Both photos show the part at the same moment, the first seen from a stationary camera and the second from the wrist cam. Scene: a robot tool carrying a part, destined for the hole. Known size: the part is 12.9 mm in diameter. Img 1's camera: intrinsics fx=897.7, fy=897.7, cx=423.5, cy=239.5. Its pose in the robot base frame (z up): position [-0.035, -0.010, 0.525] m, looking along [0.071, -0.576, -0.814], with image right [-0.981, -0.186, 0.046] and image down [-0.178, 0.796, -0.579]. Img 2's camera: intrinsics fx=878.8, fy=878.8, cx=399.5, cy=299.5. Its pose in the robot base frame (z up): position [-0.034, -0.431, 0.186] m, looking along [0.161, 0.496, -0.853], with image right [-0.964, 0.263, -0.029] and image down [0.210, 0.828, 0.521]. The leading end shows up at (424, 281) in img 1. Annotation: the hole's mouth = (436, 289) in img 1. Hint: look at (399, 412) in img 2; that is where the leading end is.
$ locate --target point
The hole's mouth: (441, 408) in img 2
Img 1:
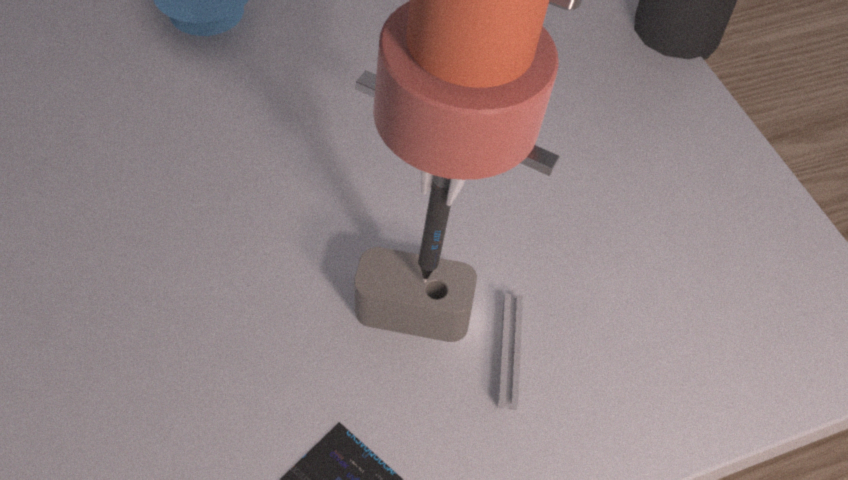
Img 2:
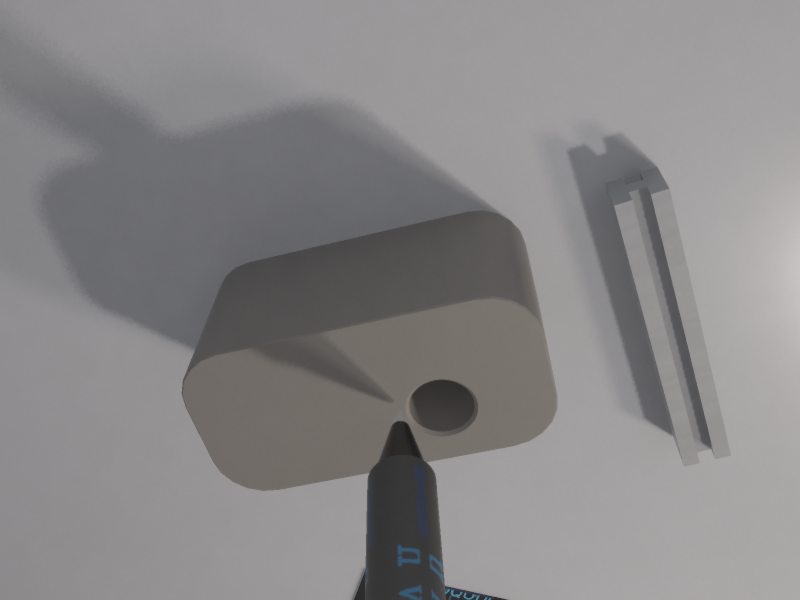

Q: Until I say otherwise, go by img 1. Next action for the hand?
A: Swing the part's rear end 3° left, pivoting on its leading end. Shift the part 8 mm right and 4 mm to the near side. Then guide it straight in.
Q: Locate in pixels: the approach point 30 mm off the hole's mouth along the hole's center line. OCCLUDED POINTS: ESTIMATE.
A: (439, 263)
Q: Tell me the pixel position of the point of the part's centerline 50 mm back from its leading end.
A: (433, 235)
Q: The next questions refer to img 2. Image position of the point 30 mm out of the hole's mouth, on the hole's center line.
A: (443, 511)
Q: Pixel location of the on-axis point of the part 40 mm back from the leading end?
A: (403, 553)
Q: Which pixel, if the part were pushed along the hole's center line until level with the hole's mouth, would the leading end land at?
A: (400, 405)
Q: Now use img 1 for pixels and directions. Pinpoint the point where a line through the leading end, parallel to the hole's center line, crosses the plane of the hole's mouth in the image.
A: (424, 283)
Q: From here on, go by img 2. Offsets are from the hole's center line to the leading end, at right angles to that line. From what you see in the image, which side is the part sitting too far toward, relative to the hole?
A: The left
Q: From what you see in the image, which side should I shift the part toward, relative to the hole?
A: The right
